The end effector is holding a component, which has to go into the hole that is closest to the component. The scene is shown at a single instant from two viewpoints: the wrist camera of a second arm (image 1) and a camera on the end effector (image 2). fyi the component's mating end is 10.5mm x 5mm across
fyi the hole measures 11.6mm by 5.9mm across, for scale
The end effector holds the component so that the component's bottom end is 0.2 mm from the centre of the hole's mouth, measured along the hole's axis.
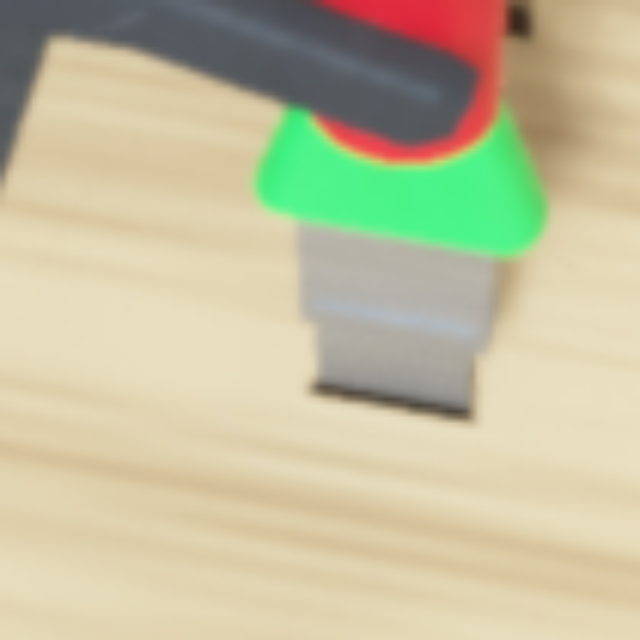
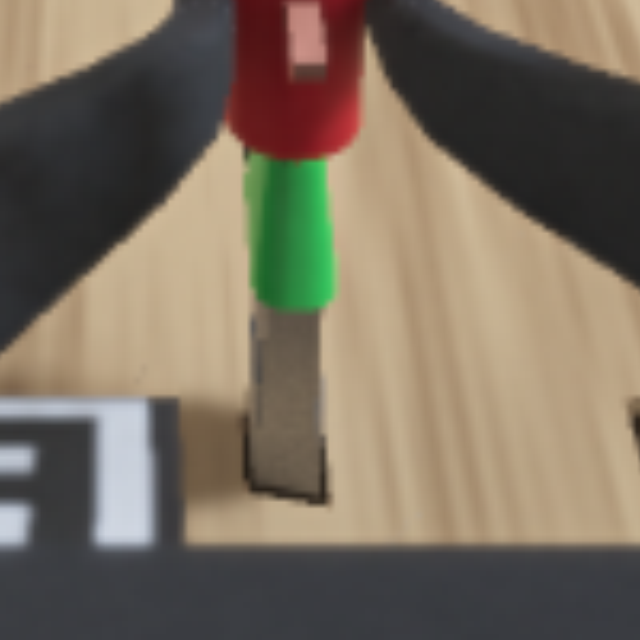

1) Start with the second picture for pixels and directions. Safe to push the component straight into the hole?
Yes. It's lined up and straight, so guide it straight in.

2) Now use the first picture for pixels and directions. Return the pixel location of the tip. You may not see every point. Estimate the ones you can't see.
[400, 365]

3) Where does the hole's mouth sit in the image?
[399, 369]

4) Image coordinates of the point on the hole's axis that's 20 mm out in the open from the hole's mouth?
[400, 199]

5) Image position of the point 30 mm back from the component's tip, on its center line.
[401, 97]

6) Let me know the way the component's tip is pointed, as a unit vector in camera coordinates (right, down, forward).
[-0.04, 0.46, 0.89]

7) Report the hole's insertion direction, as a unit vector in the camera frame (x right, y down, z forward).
[-0.04, 0.46, 0.89]

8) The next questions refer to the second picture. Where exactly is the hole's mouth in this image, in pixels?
[284, 452]

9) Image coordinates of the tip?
[282, 450]

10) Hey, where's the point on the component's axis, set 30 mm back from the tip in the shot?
[292, 118]

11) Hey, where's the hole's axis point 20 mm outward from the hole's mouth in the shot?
[290, 235]

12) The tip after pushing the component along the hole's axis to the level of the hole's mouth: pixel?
[282, 452]

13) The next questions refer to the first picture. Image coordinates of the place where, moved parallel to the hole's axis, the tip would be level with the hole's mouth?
[400, 367]
